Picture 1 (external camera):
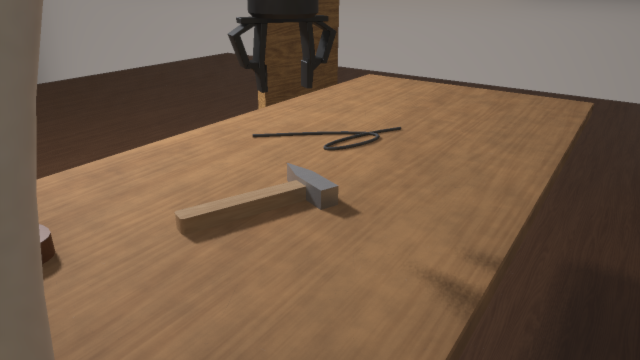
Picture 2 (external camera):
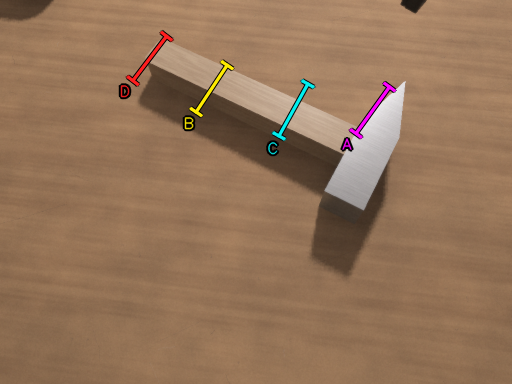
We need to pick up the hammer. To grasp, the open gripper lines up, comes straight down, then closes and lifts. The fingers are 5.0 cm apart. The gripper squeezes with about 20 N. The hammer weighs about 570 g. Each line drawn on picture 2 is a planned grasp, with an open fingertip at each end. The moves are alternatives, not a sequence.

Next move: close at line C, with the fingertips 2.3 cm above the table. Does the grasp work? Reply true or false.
false

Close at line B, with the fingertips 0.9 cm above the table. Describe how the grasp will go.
It swings in the fingers, since they grip too far from its center of mass.
